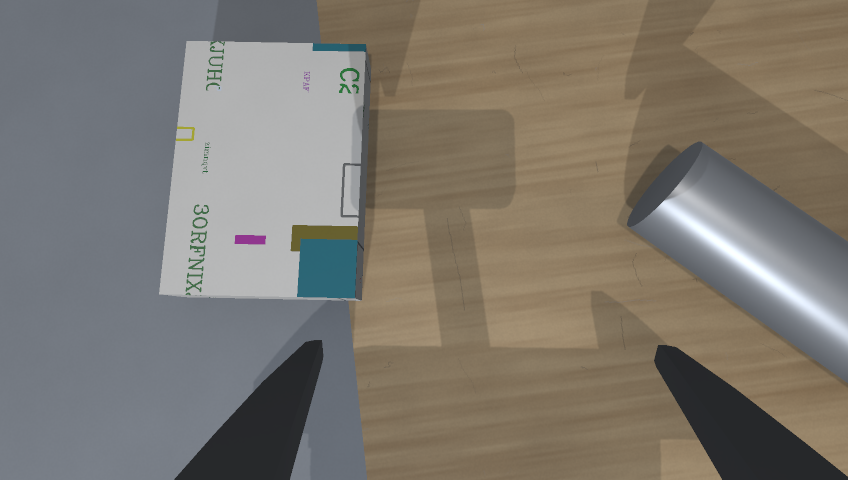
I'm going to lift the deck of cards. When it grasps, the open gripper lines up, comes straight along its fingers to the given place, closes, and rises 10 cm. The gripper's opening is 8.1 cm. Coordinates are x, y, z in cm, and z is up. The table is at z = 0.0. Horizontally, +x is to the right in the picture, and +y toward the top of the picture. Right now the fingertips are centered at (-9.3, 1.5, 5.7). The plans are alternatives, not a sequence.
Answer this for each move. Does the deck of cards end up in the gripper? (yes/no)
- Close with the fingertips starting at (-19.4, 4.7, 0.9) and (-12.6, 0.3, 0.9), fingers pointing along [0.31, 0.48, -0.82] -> no
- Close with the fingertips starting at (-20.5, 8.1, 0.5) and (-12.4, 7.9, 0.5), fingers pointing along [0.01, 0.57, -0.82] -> yes
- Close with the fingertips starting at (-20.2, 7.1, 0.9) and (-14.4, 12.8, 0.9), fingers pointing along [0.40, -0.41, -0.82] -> no
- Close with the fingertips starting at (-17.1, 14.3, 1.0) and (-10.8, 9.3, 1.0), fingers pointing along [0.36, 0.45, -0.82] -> no
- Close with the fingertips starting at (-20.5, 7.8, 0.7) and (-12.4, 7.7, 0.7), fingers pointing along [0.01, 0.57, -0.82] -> yes
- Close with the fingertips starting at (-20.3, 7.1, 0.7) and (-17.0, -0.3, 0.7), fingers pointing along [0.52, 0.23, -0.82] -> no
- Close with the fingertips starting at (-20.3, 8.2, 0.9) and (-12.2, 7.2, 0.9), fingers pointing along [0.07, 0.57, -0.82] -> yes
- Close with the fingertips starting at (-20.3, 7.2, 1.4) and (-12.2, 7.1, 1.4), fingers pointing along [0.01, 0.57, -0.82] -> yes
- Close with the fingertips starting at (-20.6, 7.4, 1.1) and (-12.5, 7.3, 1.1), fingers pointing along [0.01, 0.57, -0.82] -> yes
